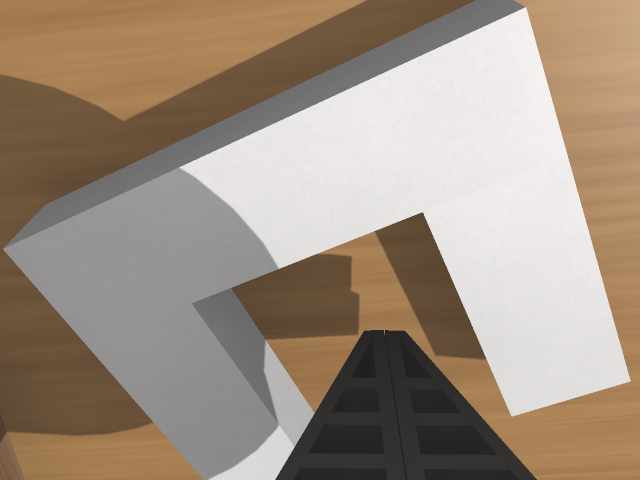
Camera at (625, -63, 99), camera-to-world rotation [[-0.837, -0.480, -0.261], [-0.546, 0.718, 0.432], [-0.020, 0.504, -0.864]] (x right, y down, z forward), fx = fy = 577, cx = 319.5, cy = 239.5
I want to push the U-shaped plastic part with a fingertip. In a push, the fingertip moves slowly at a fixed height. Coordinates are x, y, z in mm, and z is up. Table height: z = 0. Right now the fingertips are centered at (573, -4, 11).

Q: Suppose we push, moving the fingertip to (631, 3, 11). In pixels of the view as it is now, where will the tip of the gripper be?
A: (101, 240)

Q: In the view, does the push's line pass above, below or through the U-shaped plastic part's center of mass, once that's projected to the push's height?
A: Below it

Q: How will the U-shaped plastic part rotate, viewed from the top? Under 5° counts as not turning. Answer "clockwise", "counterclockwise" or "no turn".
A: clockwise

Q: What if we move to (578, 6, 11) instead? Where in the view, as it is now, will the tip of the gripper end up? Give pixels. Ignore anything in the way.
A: (335, 375)
